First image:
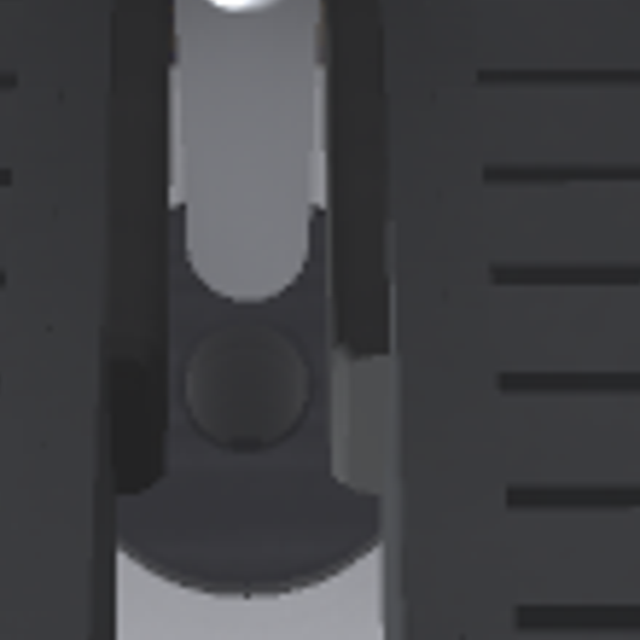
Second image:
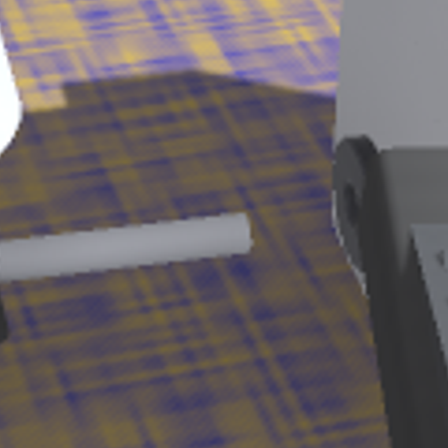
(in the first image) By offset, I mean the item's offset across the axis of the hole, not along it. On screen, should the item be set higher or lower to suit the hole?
lower
